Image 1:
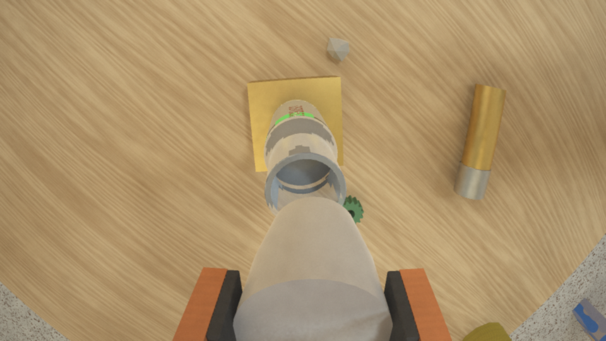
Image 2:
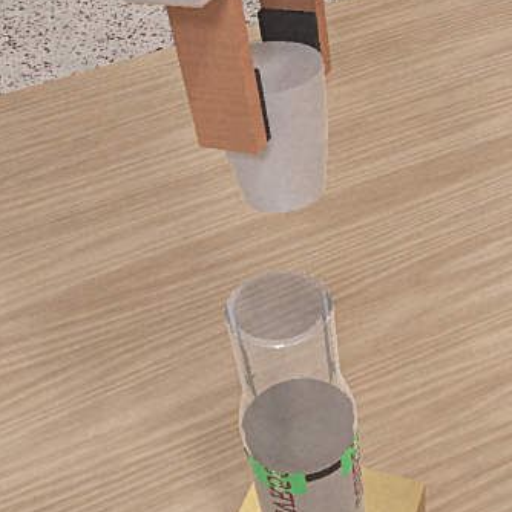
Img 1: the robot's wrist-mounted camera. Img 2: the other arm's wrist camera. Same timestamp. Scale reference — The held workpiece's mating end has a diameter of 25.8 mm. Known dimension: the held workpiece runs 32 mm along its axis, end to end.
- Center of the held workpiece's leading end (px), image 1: [313, 234]
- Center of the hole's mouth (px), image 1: [305, 192]
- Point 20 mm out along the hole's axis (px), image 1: [308, 216]
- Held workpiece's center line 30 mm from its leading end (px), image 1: [312, 326]
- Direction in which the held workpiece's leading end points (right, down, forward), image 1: [0.03, -0.38, 0.92]
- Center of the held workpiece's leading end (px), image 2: [283, 188]
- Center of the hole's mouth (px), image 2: [278, 305]
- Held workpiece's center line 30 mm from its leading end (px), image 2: [264, 77]
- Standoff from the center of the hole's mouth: 44.7 mm
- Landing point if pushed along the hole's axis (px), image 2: [301, 311]
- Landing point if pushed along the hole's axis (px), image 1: [304, 174]

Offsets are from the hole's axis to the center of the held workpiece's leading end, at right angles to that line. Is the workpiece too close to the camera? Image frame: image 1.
Yes.

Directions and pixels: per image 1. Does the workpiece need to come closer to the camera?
No.

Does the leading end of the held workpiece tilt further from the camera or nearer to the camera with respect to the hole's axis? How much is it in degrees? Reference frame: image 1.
Nearer, 3°

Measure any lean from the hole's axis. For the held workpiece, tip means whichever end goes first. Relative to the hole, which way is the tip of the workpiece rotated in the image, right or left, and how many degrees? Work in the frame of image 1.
Right, 5 degrees

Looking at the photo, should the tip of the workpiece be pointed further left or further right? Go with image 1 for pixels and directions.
It should be pointed further left.
